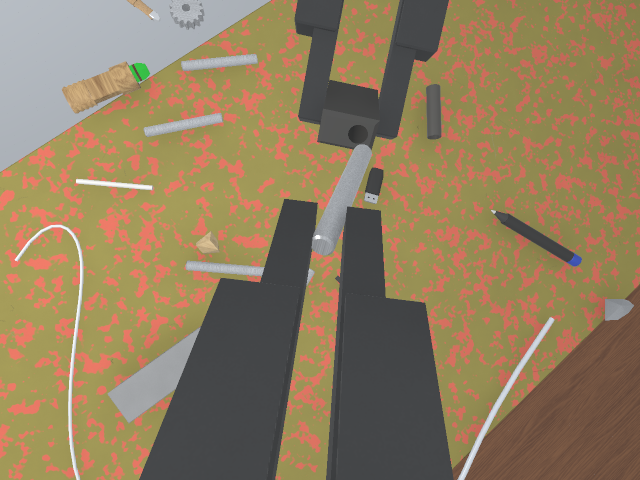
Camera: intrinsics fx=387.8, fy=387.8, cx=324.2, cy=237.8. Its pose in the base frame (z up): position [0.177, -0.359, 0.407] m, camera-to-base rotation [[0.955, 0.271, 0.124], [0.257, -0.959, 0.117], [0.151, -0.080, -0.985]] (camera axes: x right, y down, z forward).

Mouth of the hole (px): (358, 134)
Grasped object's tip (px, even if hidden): (363, 152)
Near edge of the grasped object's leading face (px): (363, 145)
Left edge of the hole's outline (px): (348, 134)
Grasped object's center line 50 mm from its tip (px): (339, 205)
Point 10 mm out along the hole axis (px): (357, 142)
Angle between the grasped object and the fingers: 11.1°
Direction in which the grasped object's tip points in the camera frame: [0.27, -0.62, 0.74]
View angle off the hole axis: 24.4°
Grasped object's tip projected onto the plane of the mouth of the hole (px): (363, 135)
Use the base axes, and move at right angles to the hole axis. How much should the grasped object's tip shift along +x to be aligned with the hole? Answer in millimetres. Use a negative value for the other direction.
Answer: -3.0
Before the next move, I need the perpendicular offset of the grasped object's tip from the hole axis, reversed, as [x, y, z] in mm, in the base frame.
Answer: [-3.0, -0.1, -0.1]
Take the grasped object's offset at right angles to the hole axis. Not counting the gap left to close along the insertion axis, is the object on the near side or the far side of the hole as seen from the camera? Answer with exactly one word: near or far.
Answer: far
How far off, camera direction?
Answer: 0.9 mm too far from the camera.
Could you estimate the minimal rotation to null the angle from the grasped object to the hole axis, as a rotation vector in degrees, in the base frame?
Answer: [-3, 7, 8]
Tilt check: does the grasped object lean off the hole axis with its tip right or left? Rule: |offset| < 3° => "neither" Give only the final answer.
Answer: Right
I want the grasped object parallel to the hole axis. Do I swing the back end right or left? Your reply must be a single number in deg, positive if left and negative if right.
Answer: -11.1
